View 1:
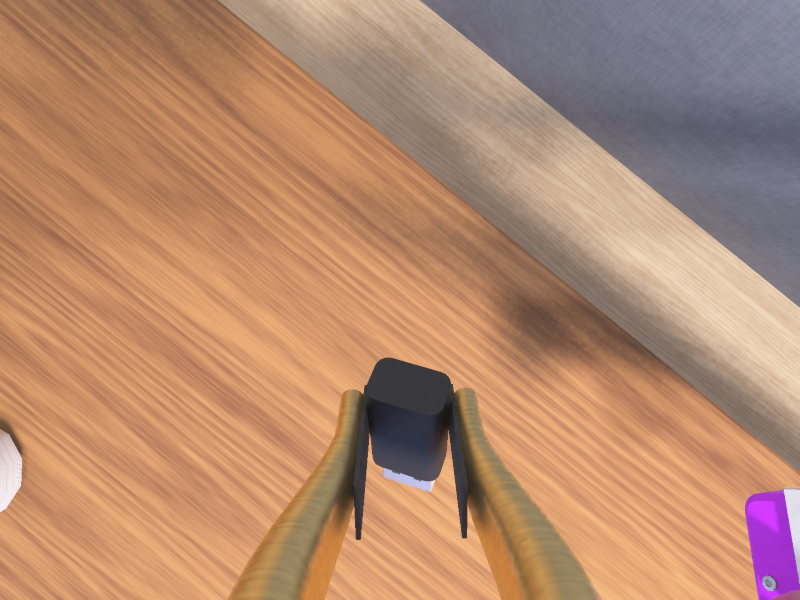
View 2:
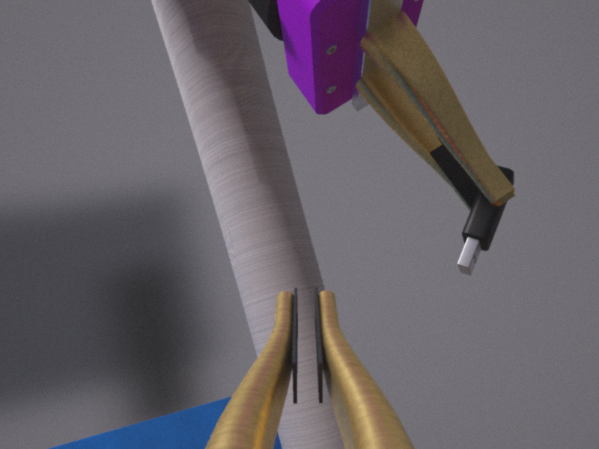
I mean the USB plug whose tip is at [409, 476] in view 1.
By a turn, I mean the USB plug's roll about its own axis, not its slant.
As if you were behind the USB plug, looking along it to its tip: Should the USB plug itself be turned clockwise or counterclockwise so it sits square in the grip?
Counterclockwise
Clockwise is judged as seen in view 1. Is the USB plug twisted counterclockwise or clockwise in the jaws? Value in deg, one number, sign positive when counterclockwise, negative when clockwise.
-19.6
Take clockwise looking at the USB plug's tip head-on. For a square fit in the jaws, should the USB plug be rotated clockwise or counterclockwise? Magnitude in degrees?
Clockwise, 19.6°
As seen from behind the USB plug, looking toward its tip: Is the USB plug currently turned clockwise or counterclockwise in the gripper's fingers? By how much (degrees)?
Clockwise, 19.6°
